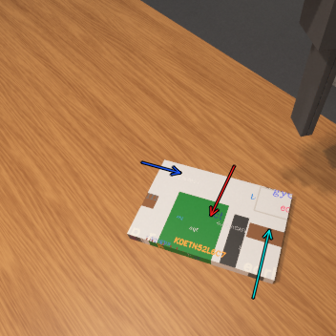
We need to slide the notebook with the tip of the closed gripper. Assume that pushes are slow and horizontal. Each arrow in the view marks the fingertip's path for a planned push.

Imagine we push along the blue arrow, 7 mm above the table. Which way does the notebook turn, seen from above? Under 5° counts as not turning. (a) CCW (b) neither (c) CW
c
